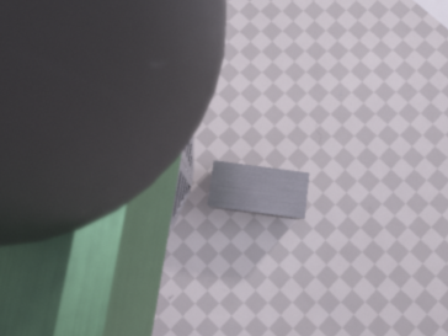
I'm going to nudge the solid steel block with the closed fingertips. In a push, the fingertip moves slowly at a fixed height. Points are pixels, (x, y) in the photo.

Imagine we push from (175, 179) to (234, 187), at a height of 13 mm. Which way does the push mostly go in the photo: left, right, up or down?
right

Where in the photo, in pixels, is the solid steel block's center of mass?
(257, 191)

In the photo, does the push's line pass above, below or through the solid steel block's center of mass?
Through it

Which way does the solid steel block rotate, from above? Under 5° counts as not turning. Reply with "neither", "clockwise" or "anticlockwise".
neither
